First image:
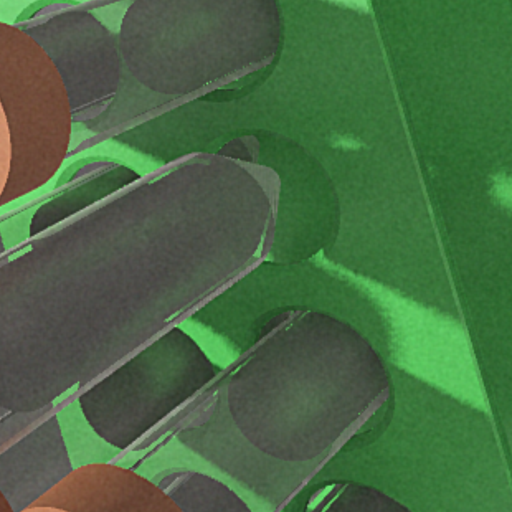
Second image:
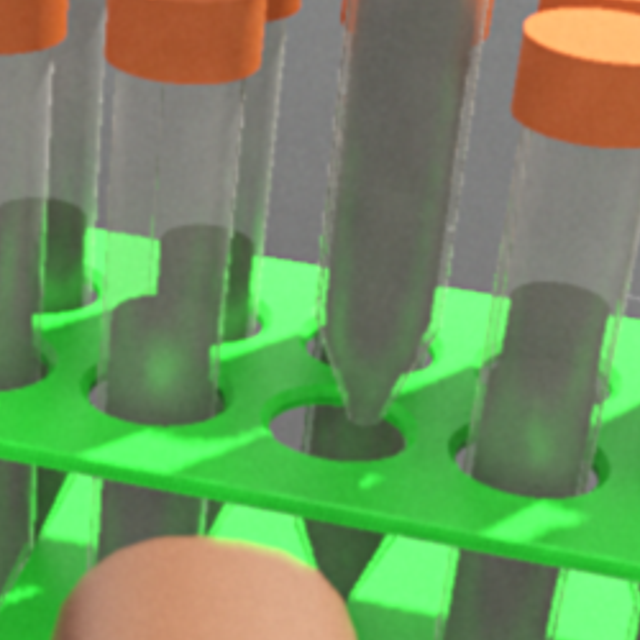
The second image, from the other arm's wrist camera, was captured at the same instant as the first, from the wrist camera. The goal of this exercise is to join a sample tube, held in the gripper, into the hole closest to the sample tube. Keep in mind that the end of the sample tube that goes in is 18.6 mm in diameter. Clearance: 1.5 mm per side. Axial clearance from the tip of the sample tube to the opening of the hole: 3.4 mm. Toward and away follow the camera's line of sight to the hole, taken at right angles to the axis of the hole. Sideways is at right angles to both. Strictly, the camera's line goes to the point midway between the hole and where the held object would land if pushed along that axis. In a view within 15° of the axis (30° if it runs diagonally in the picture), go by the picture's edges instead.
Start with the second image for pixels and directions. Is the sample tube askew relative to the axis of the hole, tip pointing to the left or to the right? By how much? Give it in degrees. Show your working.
Tip at [364, 418]
50 mm back along its center line: [404, 100]
If it were straight, that would be at [408, 101]
The difference has a component of 3.9 px to the left
At about 7.32 px/mm, that's 3.9 / 7.32 = 0.5 mm
Its rear end leans asin(0.5 / 50) = 1° that way, so its tip points to the right
So: 1 deg right
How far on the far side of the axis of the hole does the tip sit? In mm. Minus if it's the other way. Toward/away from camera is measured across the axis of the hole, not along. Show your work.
The second image: tip at [364, 418], hole at [339, 421]
The first image: tip at [265, 180], hole at [261, 203]
Let g be the gap along the axis, d the offset away from the second image's camera, and s the offset to the right in the second image
s ≈ 3.8 mm
In the second image it looks 1.0 mm out along the axis: 0.88 g + 0.48 d = 1.0
In the first image it looks -2.5 mm out along the axis: 0.53 g + 0.82 d - 0.24 s = -2.5
Solving: g = 3.4 mm, d = -4.1 mm
So: -4.1
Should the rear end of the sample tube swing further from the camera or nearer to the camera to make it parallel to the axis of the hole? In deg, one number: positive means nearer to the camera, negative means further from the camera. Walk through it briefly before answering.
If it were straight, the sample tube would be seen about 61° from end-on
It's seen about 62° from end-on
Its rear end leans 62 - 61 = 1° further from the camera, so its tip points nearer to the camera
So: 1
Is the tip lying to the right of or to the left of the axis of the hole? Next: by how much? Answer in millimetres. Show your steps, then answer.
Tip at [364, 418], hole at [339, 421]
Gap along the axis ≈ 3.4 mm
Pushed straight in, it lands at [362, 438]
Its miss has a component of 24.8 px to the right
Scale that way ≈ 6.6 px/mm
Offset = 24.8 / 6.6 = 3.8 mm
So: 3.8 mm right
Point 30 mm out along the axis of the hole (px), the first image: [161, 266]
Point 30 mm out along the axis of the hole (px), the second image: [362, 242]
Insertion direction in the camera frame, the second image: [-0.05, 0.85, 0.52]
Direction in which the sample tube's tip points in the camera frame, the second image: [-0.04, 0.86, 0.51]
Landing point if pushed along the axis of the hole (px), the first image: [275, 174]
